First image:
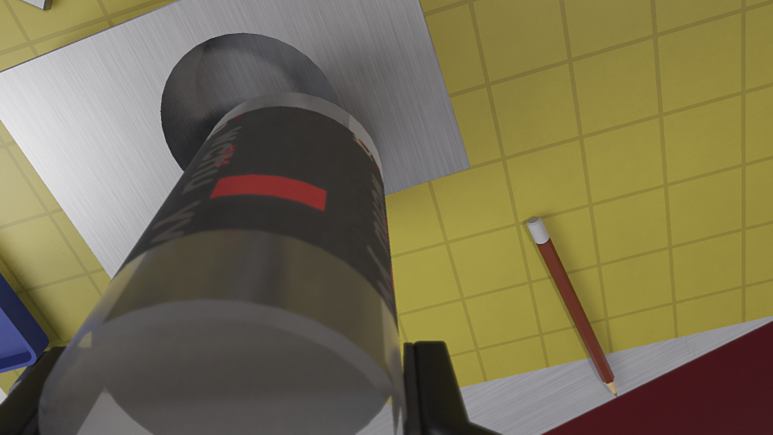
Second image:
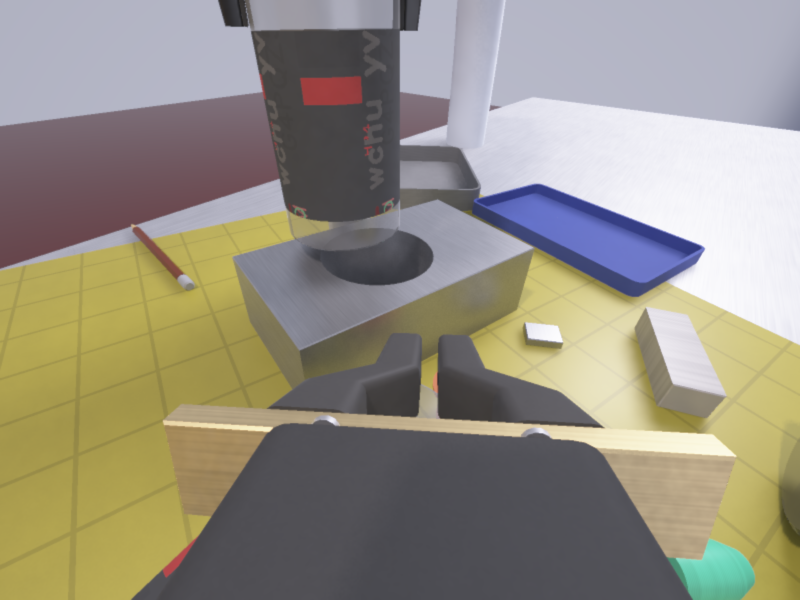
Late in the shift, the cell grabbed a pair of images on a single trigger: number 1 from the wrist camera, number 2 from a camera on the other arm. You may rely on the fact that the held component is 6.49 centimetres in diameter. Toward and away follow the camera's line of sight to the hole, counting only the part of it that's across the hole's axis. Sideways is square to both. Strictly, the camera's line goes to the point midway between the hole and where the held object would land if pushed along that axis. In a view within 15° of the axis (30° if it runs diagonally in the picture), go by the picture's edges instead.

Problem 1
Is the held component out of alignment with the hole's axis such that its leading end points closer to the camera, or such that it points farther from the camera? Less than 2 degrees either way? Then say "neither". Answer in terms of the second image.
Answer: neither
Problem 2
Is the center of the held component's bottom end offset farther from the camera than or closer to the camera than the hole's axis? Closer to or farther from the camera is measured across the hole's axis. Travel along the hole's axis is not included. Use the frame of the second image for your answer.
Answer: Farther
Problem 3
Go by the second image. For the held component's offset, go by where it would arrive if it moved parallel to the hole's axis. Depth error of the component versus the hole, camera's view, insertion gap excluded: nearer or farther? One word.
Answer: farther
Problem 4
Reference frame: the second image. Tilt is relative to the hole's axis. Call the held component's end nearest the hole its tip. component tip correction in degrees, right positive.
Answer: -2
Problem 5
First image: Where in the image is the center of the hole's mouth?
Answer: (252, 126)
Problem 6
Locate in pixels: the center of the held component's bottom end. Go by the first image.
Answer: (293, 178)
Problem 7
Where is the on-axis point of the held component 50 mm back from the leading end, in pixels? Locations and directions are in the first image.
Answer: (276, 250)
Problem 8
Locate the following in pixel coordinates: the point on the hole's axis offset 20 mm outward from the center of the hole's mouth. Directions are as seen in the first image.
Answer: (241, 145)
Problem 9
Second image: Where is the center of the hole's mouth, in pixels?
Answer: (377, 253)
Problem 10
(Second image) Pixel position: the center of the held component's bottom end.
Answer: (345, 226)
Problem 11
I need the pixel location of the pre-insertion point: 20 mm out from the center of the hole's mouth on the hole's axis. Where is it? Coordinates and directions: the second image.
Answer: (377, 222)
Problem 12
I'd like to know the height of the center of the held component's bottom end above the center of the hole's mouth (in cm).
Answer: 1.2 cm
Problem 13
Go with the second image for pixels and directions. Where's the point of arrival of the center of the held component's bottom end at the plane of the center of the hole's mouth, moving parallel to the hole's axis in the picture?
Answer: (346, 243)
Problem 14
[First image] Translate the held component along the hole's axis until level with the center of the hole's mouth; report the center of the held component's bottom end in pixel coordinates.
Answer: (297, 166)
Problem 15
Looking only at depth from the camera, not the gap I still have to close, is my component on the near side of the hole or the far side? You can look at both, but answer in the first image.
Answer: It's on the far side.
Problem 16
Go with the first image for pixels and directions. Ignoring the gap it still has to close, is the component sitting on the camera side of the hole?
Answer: No
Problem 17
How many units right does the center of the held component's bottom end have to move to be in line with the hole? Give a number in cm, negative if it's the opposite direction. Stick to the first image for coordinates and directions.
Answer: -2.1
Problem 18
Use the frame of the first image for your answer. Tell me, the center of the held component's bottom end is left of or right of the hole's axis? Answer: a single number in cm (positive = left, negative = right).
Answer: -2.1
